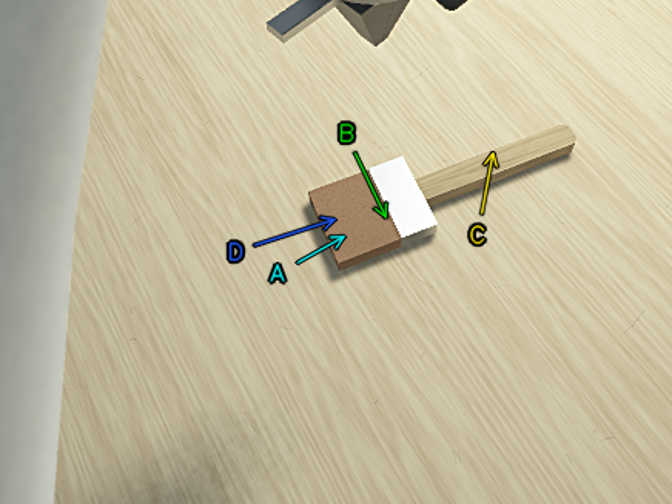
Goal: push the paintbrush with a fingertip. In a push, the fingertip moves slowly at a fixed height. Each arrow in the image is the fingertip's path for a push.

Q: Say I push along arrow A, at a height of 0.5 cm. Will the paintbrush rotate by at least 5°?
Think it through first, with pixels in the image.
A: The push goes from (297, 262) to (343, 236).
In the image, it goes mostly right.
The center of mass is at (420, 193).
The push's line passes through the center of mass.
Pushing right, through the center of mass, slides it with almost no turn.
Answer: No
